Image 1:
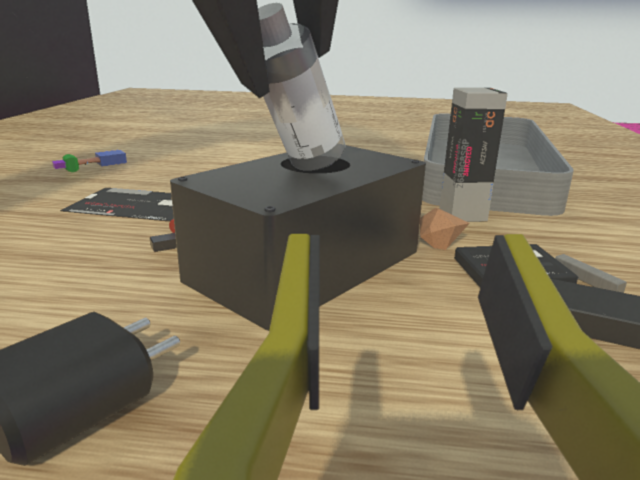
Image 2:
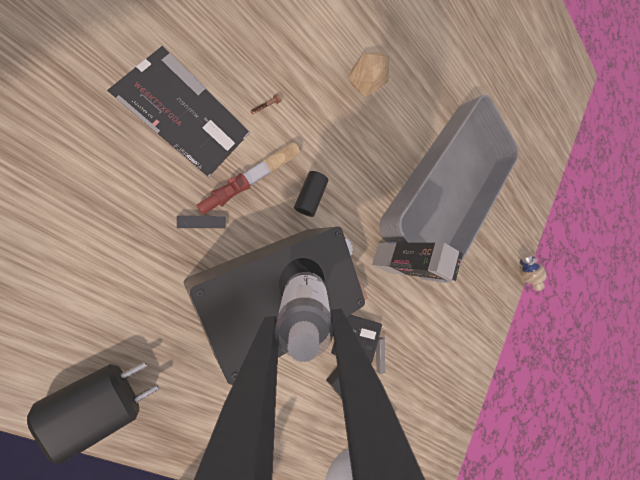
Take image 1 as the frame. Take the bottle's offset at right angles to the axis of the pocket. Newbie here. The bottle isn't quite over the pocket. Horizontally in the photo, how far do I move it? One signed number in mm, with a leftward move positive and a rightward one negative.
+2 mm
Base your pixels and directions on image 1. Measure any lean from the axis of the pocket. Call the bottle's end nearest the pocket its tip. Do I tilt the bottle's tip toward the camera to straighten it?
Yes.
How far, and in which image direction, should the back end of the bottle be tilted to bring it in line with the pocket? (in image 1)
18° to the right
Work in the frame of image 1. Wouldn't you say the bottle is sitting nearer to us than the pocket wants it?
Yes
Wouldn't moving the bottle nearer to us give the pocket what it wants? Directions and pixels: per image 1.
No
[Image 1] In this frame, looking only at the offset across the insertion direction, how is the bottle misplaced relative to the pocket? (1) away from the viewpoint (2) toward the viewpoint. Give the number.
2
